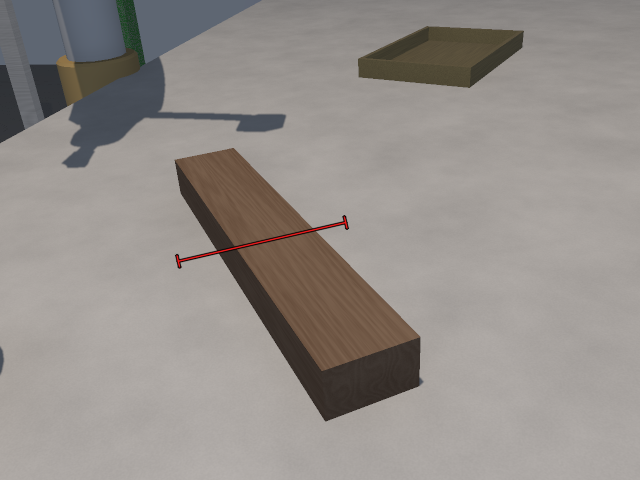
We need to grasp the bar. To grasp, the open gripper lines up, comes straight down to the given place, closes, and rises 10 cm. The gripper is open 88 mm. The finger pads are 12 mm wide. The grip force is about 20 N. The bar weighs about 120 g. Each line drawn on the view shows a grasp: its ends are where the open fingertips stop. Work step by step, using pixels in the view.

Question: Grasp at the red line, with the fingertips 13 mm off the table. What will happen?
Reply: Open fingertips: [178, 261] and [345, 222]
Way in: clear.
The fingers overlap it by 10 mm from their tips.
Width at the pads: 39 mm
Once gripped, the pads press on it head-on.
Weight: about 120 g
Center of mass: [265, 244], 0 mm horizontally from the middle of where it's gripped
The pads can hold that.
Answer: It's held firmly, and lifts cleanly.
